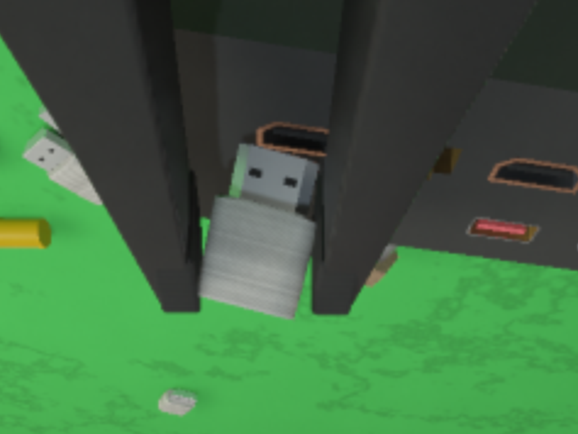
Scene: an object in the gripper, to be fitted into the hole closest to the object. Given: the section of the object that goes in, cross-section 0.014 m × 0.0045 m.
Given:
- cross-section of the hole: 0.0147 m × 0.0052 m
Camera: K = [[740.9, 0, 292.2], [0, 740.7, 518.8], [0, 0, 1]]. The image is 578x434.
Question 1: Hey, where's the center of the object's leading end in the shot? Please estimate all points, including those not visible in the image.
(279, 153)

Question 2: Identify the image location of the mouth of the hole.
(304, 139)

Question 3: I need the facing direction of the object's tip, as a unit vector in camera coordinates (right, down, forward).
[0.24, -0.93, -0.28]

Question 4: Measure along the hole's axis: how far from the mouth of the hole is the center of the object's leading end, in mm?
3.2 mm

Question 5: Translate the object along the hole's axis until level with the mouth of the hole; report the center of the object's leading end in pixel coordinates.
(281, 136)

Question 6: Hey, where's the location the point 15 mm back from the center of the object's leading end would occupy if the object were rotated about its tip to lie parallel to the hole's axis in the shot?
(270, 232)

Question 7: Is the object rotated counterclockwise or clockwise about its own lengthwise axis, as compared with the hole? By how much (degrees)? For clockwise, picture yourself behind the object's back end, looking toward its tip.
2° counterclockwise

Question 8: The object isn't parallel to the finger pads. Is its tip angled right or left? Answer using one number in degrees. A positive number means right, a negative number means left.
13

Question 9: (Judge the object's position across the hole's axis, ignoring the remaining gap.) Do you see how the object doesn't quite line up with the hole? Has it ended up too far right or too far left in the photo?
It's ended up too far left.

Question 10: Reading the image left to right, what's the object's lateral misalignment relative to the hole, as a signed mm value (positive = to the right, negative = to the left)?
-4.0 mm

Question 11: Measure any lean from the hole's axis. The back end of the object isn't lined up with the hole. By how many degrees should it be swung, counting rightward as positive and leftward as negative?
+7°

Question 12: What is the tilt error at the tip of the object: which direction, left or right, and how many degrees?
Right, 7°

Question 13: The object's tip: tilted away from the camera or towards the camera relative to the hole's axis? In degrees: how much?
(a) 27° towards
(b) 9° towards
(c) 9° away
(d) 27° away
a

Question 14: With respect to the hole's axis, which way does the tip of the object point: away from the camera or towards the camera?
towards
